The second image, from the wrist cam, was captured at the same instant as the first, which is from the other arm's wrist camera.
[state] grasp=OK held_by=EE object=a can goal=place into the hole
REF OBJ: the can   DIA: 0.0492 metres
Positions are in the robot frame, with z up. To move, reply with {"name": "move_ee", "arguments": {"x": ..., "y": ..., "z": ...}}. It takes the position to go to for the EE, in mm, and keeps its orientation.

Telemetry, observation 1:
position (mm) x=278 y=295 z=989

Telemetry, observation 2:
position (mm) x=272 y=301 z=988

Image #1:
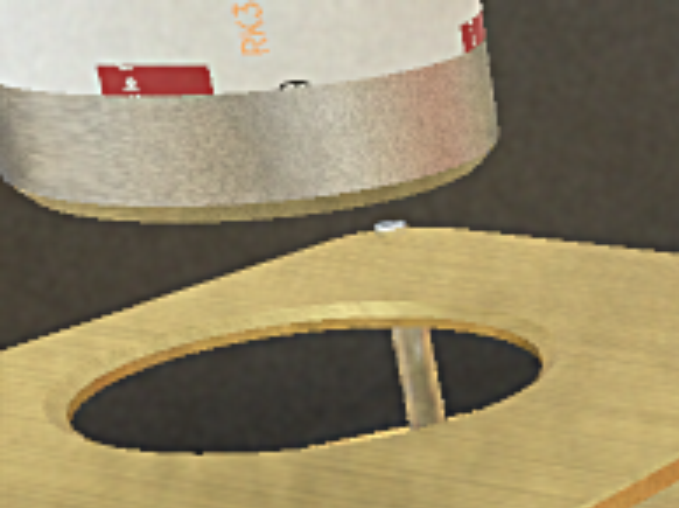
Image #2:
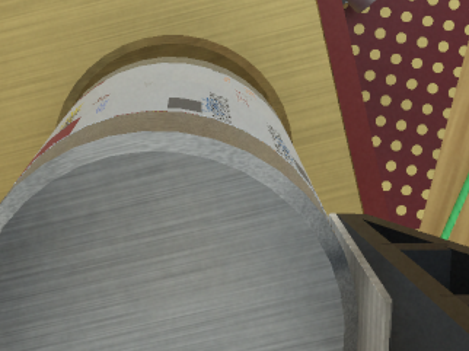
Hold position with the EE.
{"name": "move_ee", "arguments": {"x": 272, "y": 301, "z": 988}}
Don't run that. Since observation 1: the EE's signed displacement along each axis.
x=-6 y=6 z=-1
